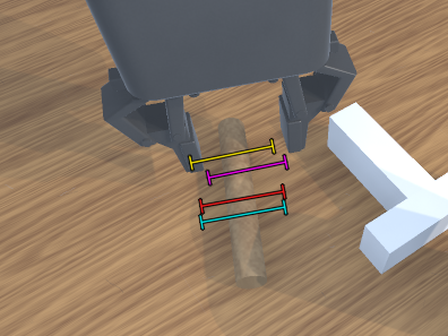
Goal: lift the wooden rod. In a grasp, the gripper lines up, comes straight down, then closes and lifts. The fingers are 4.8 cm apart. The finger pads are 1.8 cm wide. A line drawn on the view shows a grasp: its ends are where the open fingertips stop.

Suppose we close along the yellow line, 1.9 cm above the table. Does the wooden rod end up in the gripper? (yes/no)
no
